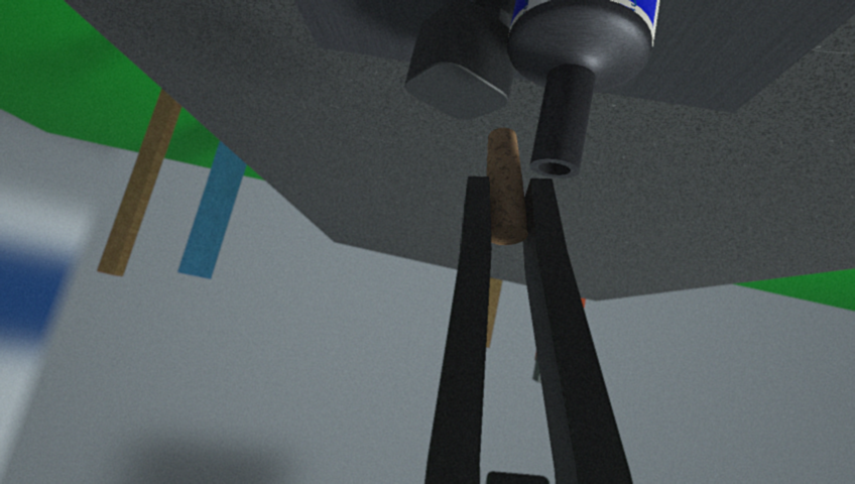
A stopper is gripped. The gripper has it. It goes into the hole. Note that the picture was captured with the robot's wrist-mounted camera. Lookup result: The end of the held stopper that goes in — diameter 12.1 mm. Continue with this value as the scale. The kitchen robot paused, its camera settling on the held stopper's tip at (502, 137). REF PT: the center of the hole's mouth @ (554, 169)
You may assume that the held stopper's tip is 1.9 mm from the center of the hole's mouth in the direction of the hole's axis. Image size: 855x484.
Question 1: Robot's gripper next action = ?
Swing the stopper's tail end 12 deg left and 17 deg away from the camera, pivoting on its leading end. Shift the stopper 21 mm right and 26 mm away from the camera. Then slide it straight in.

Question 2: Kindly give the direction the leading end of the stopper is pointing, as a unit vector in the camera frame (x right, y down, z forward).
[0.04, -0.88, 0.48]

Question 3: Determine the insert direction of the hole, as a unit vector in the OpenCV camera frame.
[0.22, -0.96, 0.17]

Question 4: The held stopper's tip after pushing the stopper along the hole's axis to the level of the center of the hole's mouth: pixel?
(503, 132)

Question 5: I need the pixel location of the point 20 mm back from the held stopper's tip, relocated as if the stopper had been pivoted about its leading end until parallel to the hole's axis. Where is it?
(490, 190)
